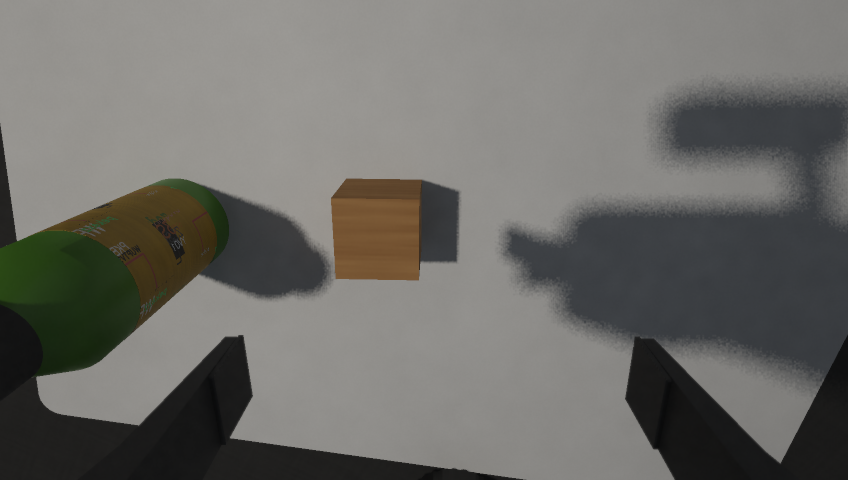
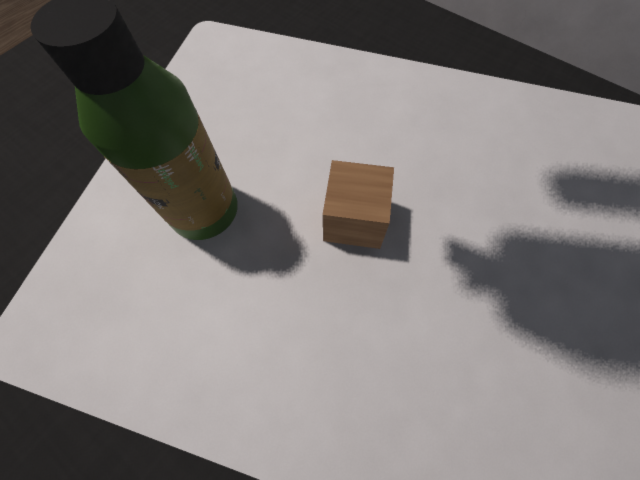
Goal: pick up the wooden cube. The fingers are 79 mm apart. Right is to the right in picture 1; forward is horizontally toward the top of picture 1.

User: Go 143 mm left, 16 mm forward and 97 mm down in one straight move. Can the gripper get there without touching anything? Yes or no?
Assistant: No
